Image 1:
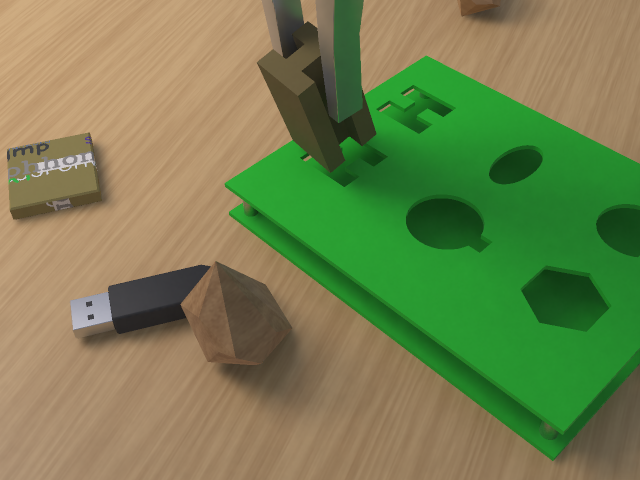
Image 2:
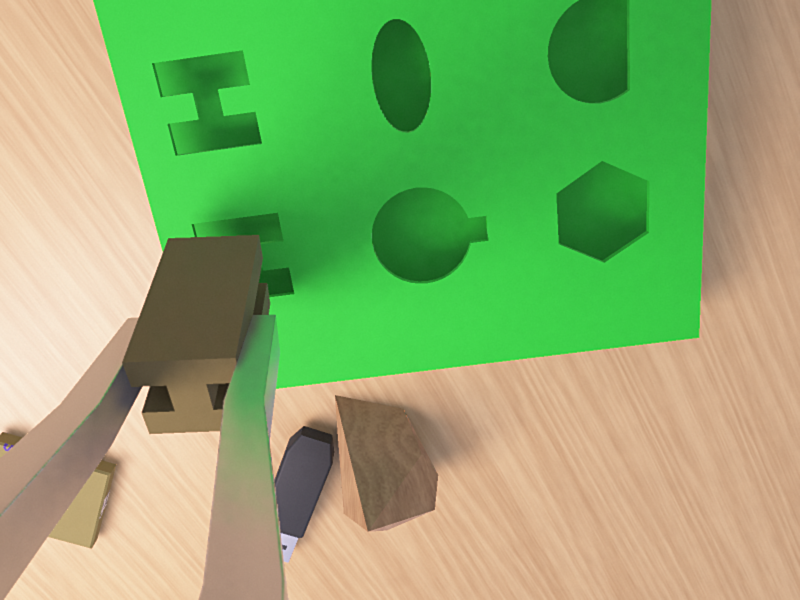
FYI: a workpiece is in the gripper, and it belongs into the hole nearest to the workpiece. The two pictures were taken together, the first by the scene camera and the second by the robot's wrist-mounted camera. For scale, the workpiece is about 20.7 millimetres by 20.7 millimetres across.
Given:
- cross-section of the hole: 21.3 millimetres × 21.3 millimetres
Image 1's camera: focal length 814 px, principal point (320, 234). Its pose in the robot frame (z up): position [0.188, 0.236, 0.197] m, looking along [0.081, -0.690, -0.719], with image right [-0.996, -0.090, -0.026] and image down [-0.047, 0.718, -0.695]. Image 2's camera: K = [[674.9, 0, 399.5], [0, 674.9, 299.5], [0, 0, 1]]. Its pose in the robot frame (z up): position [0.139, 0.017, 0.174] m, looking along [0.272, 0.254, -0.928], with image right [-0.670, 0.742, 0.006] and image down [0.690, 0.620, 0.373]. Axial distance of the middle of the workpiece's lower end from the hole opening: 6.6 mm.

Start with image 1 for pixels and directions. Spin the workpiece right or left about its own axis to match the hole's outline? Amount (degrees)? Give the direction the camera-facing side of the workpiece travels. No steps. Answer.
right, 7 degrees
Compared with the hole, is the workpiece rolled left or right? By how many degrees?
left, 7 degrees
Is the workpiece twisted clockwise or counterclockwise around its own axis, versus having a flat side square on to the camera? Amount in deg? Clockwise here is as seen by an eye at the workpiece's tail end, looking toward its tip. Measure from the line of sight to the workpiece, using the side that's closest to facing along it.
counterclockwise, 23 degrees
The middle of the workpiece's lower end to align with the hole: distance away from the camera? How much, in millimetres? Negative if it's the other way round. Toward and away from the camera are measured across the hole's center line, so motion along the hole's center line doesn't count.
-2.7
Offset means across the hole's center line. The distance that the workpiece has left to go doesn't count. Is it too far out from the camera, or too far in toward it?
Too far out from the camera, 2.7 mm.
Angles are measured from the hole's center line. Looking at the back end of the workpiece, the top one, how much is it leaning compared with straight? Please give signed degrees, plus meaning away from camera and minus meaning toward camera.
-13°
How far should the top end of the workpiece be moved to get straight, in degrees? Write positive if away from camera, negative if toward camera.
+13°
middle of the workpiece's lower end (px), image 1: (334, 137)
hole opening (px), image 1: (343, 157)
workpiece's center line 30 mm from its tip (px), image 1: (311, 79)
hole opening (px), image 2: (244, 259)
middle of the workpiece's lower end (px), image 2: (221, 272)
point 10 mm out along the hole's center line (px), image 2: (235, 273)
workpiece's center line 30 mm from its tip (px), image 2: (199, 361)
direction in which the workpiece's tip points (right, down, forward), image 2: [-0.05, -0.64, 0.76]
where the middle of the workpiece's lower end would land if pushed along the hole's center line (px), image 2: (227, 263)
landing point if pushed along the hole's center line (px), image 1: (334, 152)
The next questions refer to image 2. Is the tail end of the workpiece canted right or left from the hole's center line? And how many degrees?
right, 3 degrees
